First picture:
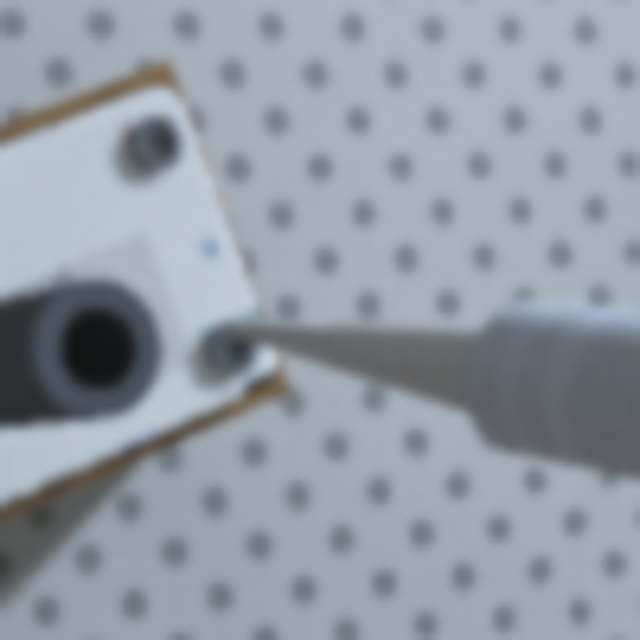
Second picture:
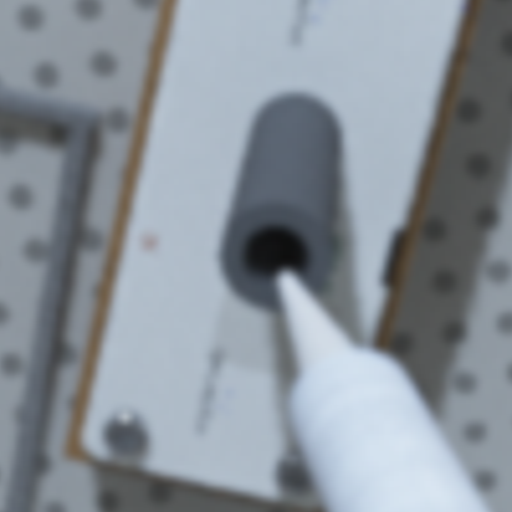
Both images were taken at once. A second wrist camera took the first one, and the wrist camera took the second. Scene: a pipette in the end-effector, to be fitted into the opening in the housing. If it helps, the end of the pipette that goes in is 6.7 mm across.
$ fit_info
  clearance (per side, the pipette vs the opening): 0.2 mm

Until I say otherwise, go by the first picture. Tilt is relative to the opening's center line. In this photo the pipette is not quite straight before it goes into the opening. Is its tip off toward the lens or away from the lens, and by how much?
Toward the lens, 5°

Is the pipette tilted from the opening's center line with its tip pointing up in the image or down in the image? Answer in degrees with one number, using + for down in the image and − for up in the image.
-11

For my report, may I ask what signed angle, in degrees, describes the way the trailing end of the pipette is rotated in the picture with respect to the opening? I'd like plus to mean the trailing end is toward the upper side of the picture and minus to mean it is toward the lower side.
-11°

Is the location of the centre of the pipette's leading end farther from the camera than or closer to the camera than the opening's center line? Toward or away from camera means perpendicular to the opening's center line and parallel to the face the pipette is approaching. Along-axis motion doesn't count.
farther

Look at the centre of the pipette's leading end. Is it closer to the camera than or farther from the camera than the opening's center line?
farther
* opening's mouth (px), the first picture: (98, 349)
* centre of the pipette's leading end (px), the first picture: (236, 328)
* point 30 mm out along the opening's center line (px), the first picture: (271, 320)
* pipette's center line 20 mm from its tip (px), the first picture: (395, 355)
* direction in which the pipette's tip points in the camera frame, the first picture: [-0.47, -0.16, 0.87]
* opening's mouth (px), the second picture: (276, 257)
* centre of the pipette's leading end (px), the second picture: (285, 279)
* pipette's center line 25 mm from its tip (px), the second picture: (332, 371)
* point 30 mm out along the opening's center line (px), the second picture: (259, 356)
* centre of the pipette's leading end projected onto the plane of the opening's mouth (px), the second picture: (293, 227)
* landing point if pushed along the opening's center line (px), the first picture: (138, 344)
